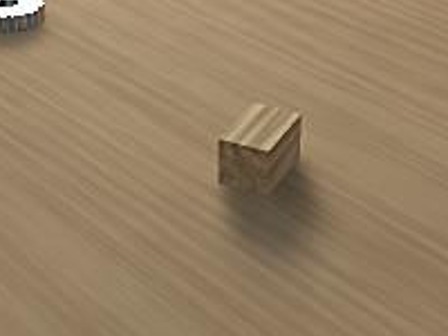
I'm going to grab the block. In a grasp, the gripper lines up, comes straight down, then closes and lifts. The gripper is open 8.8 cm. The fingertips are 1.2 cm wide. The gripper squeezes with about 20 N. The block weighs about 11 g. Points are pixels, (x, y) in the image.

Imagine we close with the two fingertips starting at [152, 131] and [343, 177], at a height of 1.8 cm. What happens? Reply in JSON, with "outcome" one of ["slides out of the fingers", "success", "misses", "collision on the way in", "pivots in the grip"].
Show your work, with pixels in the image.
Way in: clear.
The fingers overlap it by 0.5 cm from their tips.
Width at the pads: 2.2 cm
Once gripped, the pads press on it head-on.
Weight: about 11 g
Center of mass: [260, 147], 1.6 cm horizontally from the middle of where it's gripped
The pads can hold that.
Answer: {"outcome": "success"}
